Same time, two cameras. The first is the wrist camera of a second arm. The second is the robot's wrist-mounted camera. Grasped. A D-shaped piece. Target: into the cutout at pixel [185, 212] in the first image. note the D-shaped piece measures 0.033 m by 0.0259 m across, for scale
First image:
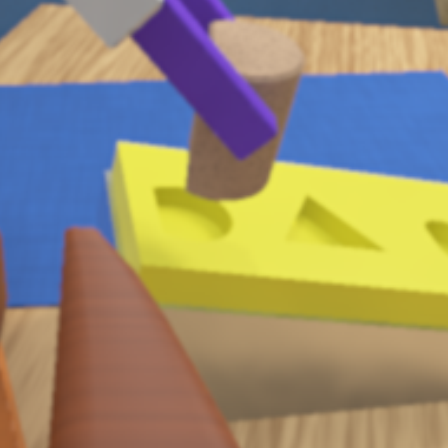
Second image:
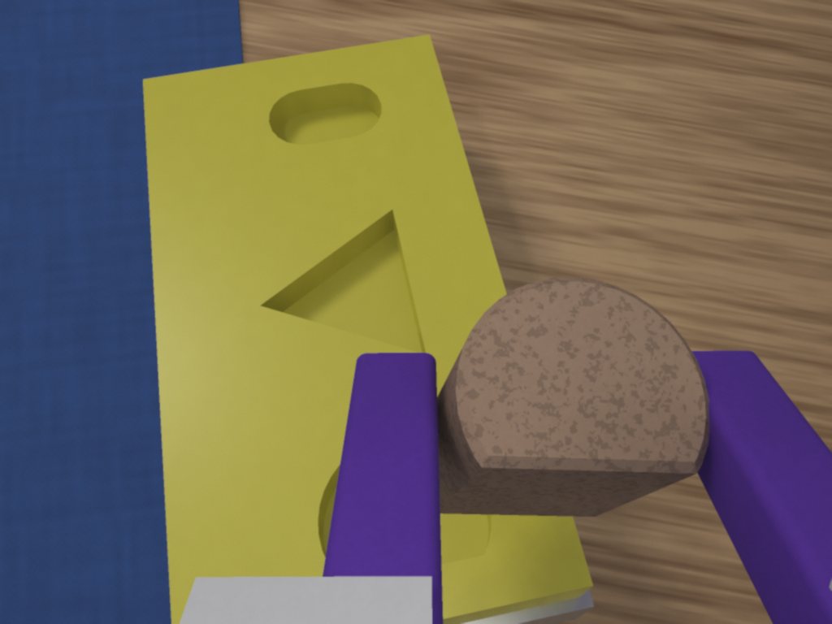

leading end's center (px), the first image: [216, 170]
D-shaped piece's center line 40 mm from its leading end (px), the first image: [244, 48]
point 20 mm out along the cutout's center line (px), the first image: [200, 163]
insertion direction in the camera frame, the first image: [-0.19, 0.76, 0.62]
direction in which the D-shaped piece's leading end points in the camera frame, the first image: [-0.08, 0.69, 0.72]
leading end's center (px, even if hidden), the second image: [512, 460]
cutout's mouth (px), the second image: [404, 517]
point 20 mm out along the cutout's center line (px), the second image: [401, 491]
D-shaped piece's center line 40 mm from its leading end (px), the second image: [586, 394]
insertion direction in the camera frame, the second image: [0.01, 0.47, 0.88]
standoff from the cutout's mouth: 28.6 mm
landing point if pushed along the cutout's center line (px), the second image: [499, 502]
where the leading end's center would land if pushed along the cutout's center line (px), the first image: [192, 244]
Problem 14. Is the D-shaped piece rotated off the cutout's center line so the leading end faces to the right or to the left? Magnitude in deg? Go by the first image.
right, 4°
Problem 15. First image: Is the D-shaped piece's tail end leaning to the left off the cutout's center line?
yes
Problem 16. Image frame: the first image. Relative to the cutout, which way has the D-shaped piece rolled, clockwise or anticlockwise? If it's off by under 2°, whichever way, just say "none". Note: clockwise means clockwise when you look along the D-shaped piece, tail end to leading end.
clockwise
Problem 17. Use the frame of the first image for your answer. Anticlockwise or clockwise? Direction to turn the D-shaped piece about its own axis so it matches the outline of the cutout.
anticlockwise
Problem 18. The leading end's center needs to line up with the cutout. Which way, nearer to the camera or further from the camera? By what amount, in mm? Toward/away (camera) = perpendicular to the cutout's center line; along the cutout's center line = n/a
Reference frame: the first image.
further, 18.7 mm
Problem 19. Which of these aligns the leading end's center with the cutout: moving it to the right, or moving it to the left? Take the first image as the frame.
left
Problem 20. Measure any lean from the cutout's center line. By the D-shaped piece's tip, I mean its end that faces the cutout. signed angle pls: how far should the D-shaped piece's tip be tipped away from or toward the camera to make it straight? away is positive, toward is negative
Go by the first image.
-8°
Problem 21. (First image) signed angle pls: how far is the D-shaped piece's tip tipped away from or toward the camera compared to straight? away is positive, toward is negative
+8°
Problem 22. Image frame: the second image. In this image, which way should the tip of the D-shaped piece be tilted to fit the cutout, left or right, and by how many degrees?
Right, 8 degrees
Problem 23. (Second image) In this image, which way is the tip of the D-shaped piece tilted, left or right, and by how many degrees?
Left, 8 degrees
